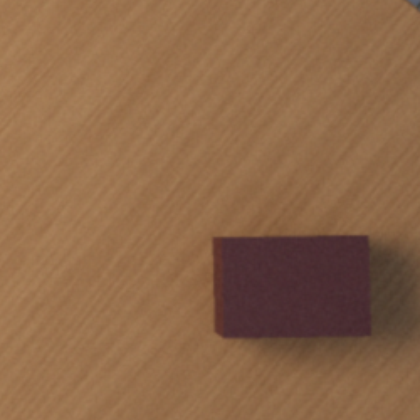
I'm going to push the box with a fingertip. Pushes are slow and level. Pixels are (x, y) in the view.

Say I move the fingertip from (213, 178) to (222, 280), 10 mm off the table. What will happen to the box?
It slides, and turns counterclockwise by about 25° (seen from above).
